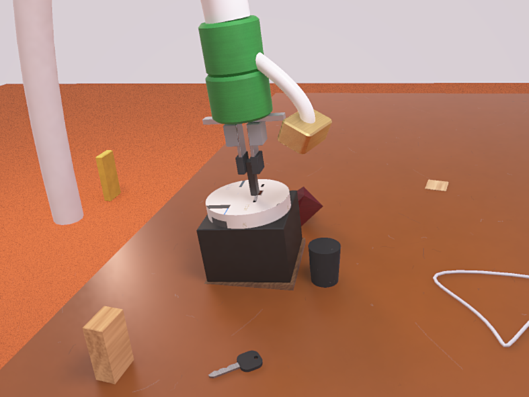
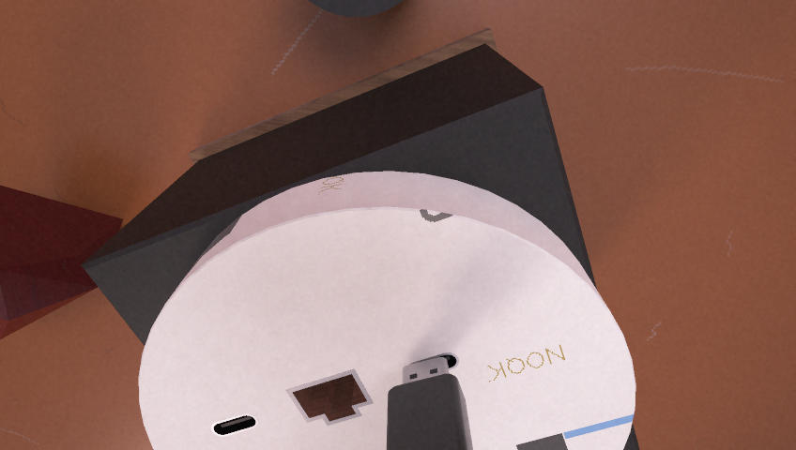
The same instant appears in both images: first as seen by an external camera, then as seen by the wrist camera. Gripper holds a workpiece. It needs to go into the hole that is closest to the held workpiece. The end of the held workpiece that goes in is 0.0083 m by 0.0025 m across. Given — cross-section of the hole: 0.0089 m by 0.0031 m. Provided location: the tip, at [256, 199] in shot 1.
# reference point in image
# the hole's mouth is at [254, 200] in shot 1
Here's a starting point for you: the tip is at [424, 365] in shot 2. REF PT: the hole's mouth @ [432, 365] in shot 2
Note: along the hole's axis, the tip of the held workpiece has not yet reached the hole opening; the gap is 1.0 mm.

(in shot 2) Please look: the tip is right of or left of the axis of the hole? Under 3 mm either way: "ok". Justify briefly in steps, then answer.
Tip at [424, 365], hole at [432, 365]
Gap along the axis ≈ 1.0 mm
Pushed straight in, it lands at [424, 361]
Its miss has a component of 7.7 px left
Scale that way ≈ 5.55 px/mm
Offset = 7.7 / 5.55 = 1.4 mm
Answer: ok

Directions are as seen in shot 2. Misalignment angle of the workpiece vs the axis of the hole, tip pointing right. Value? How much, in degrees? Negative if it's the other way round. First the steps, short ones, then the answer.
Tip at [424, 365]
10 mm back along its center line: [427, 409]
If it were straight, that would be at [427, 408]
The difference has a component of 0.3 px right
At about 6.25 px/mm, that's 0.3 / 6.25 = 0.0 mm
Its tail end leans asin(0.0 / 10) = 0° that way
Answer: 0

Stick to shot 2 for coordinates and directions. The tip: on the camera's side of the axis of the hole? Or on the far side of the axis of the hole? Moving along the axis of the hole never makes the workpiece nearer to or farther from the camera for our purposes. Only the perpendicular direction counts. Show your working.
Shot 2: tip at [424, 365], hole at [432, 365]
Shot 1: tip at [256, 199], hole at [254, 200]
Let g be the gap along the axis, d the offset away from shot 2's camera, and s the offset to the right in shot 2
s ≈ -1.4 mm
In shot 2 it looks -0.2 mm out along the axis: 0.67 g + 0.74 d + 0.01 s = -0.2
In shot 1 it looks 1.7 mm across the axis (right is positive): -0.83 d - 0.55 s = 1.7
Solving: g = 1.0 mm, d = -1.1 mm
Answer: camera's side

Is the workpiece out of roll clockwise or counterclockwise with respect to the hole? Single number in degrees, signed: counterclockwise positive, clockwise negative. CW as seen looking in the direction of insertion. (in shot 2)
-3

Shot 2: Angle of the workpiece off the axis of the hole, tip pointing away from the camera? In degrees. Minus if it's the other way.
-1

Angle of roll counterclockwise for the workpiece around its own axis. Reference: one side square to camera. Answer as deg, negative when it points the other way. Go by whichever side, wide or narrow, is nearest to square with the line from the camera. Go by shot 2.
14
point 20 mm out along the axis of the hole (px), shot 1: [252, 183]
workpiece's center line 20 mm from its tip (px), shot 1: [253, 182]
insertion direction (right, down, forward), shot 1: [0.13, 0.91, 0.40]
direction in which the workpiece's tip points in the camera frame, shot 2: [0.00, -0.45, 0.89]
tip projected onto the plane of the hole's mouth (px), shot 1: [256, 200]
